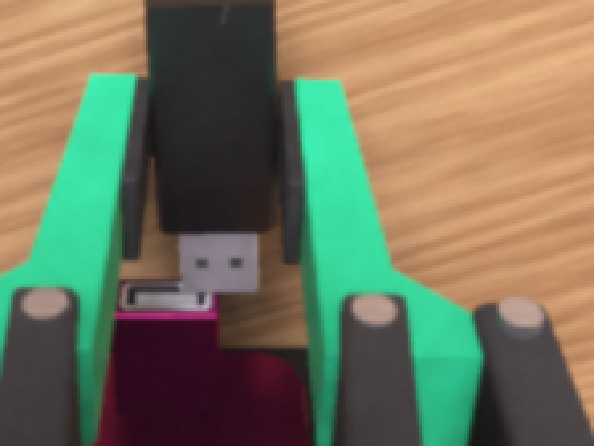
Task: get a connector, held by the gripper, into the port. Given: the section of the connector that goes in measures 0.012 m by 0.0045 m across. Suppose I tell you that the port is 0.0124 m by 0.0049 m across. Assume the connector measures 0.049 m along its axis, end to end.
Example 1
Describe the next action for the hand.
Swing the connector's tail end 2 degrees nearer to the camera, pivoting on its leading end. Shift the connector 8 mm to the left and 2 mm nearer to the camera. Then guide it straight in.
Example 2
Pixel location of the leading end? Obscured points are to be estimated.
(220, 284)
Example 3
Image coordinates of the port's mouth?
(166, 295)
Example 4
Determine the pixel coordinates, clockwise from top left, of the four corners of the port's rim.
(128, 285), (206, 286), (205, 306), (125, 305)
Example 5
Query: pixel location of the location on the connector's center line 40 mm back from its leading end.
(212, 54)
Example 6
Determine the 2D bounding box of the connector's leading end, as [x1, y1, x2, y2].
[181, 275, 258, 294]
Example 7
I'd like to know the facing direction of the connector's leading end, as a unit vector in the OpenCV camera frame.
[0.02, 0.91, 0.42]
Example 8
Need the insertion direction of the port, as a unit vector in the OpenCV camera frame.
[-0.02, 0.89, 0.46]
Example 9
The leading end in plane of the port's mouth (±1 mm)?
Yes
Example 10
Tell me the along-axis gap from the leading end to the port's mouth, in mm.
0 mm
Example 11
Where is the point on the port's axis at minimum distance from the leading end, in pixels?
(166, 293)
